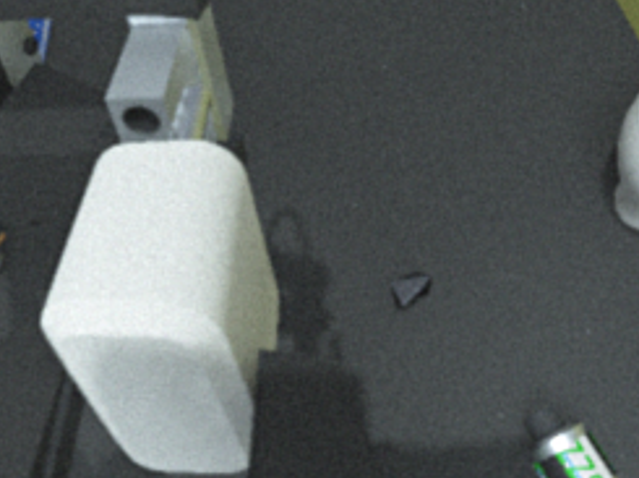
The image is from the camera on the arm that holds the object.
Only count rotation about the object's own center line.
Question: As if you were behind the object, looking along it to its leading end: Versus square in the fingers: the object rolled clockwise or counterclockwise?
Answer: Counterclockwise
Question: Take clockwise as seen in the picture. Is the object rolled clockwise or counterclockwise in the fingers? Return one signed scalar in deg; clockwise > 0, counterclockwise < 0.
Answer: -8
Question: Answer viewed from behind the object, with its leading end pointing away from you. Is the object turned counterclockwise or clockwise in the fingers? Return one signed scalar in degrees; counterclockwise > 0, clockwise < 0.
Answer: 8
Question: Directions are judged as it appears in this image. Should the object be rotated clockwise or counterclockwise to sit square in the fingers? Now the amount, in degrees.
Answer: 8 degrees clockwise
